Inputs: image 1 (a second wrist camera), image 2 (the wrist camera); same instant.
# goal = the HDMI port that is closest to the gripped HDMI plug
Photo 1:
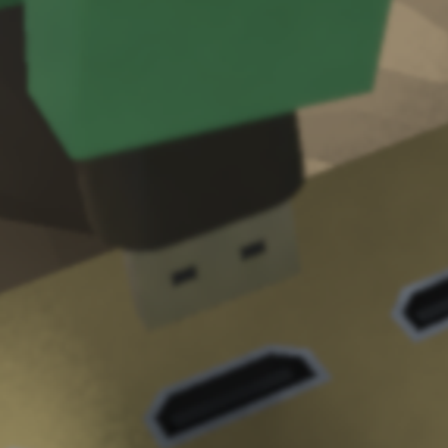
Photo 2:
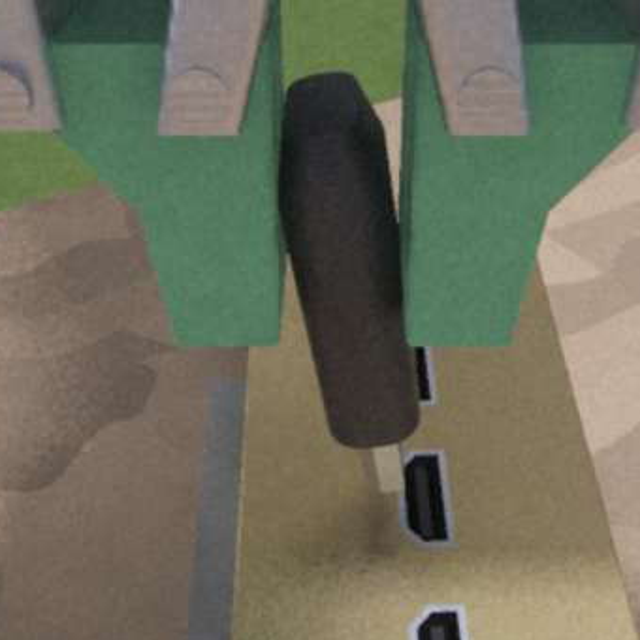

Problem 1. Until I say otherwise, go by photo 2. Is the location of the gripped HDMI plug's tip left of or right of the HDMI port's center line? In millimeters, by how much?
left, 5.1 mm
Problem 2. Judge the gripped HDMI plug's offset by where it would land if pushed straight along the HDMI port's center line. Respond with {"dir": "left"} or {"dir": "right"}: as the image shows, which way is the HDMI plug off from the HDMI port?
{"dir": "left"}
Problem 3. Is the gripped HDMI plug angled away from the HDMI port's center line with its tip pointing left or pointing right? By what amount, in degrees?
right, 8°
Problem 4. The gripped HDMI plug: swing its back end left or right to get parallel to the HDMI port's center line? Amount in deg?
right, 8°
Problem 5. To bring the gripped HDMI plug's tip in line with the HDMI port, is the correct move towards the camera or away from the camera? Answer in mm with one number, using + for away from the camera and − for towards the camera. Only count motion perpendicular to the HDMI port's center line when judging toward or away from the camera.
-1.1
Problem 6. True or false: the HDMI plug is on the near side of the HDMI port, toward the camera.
False
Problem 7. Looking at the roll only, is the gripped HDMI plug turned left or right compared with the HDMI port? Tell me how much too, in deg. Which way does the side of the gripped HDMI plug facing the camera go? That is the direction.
left, 1°
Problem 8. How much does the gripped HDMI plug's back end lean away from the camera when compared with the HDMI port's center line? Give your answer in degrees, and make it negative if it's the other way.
-1
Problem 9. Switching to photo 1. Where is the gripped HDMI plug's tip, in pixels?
(215, 291)
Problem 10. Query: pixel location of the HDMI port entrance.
(232, 390)
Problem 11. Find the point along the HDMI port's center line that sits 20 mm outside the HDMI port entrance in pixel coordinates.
(209, 210)
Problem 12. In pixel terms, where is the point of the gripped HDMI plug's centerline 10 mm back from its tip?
(196, 191)
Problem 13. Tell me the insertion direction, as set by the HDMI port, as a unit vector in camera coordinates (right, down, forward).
[0.13, 0.76, 0.64]
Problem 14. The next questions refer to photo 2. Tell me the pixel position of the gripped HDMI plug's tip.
(383, 449)
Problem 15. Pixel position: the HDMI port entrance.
(423, 496)
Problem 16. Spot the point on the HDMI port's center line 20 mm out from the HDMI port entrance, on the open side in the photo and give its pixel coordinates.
(432, 374)
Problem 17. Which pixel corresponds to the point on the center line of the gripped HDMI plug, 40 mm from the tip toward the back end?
(329, 149)
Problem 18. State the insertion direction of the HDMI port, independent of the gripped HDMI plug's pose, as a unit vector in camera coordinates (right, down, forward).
[0.01, 0.70, 0.71]
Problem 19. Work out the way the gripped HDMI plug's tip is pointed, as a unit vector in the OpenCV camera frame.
[0.15, 0.69, 0.71]
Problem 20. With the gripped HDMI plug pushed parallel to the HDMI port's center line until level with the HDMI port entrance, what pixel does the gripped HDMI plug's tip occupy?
(382, 488)
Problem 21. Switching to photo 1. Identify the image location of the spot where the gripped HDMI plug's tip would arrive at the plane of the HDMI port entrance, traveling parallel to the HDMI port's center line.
(222, 348)
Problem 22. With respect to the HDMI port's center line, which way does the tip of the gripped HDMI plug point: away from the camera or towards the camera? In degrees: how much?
towards, 8°
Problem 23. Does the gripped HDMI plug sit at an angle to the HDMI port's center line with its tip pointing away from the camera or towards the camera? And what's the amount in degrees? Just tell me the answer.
towards, 8°
